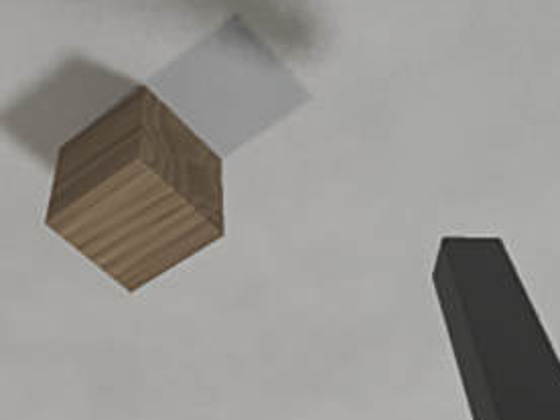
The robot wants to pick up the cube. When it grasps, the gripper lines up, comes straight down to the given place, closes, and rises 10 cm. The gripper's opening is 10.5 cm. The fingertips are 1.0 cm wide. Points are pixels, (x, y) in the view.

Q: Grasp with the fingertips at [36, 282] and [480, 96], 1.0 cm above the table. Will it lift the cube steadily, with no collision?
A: No
